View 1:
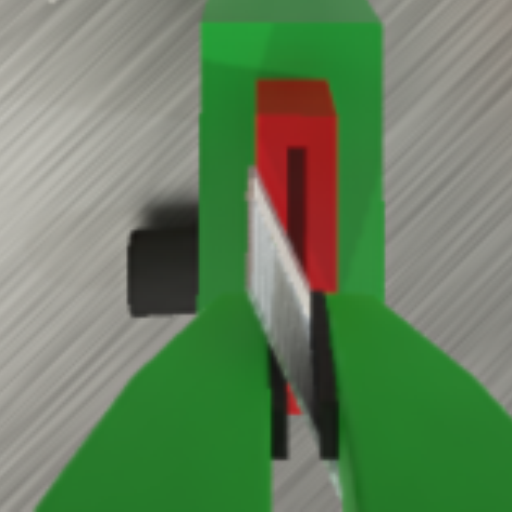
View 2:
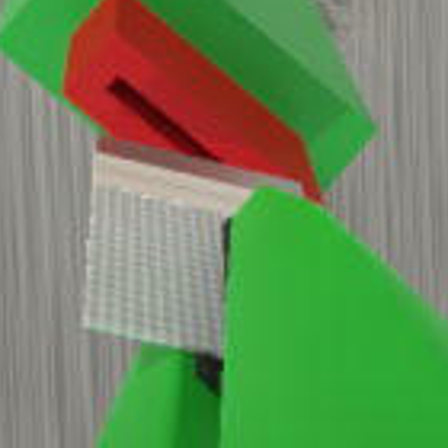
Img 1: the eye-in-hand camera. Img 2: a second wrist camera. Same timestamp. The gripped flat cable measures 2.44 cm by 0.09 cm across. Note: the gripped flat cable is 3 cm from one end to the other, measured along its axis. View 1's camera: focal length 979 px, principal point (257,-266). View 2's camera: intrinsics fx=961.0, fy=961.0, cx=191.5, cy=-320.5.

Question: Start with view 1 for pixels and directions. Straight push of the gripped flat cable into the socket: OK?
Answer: No. Turn the gripped flat cable 25° clockwise, as seen from its back end. Then slide it straight in.
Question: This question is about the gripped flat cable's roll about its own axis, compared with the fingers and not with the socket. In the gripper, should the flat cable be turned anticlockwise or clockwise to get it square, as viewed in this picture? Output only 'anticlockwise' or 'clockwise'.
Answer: clockwise
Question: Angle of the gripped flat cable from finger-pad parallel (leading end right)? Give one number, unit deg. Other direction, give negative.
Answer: 0
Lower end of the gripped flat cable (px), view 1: (297,267)
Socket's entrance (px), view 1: (296,263)
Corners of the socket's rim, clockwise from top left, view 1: (287,148), (305,148), (305,380), (287,380)
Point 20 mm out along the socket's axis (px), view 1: (305,357)
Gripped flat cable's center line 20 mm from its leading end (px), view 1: (305,362)
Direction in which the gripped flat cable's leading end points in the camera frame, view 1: [0.00, 0.10, 0.99]
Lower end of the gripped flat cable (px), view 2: (198,162)
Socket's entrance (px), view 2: (195,152)
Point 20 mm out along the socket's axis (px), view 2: (208,261)
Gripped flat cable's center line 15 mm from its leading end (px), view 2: (209,243)
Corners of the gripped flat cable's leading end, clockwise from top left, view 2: (98,133), (298,182), (296,189), (96,141)
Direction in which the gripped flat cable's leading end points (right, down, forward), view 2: [-0.07, -0.04, 1.00]
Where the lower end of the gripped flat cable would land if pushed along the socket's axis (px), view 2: (197,153)
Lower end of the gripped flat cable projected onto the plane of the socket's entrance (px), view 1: (296,260)
